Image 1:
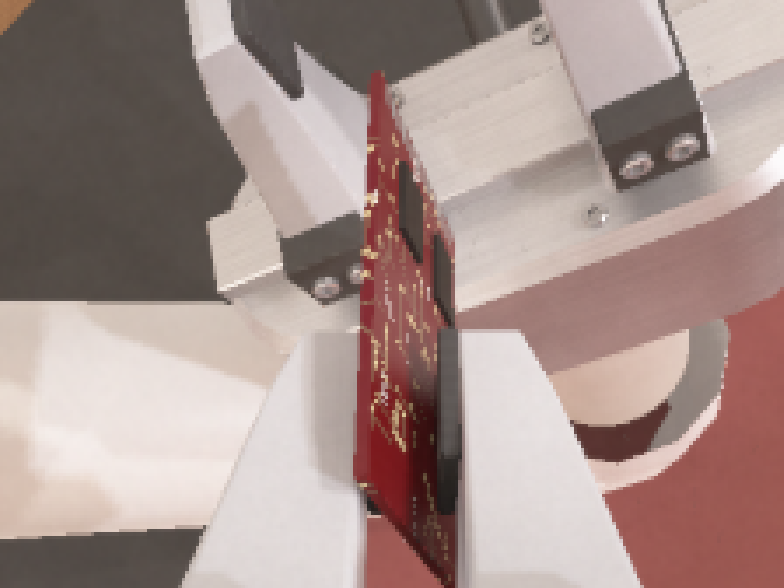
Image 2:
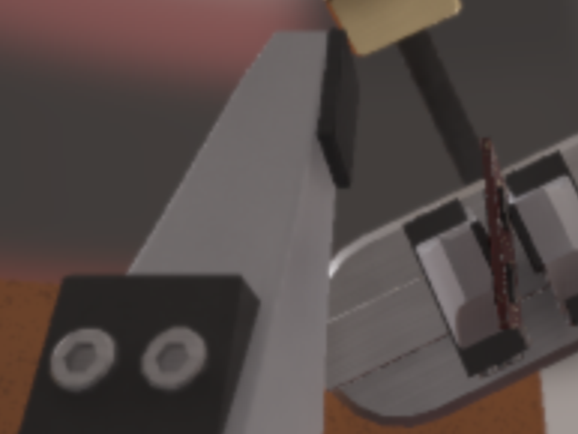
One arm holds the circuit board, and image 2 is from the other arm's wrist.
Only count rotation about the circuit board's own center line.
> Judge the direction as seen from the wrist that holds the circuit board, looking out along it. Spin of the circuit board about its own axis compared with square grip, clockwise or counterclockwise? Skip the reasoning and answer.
Counterclockwise

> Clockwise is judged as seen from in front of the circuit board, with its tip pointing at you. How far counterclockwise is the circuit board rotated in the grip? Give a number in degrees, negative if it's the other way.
-19
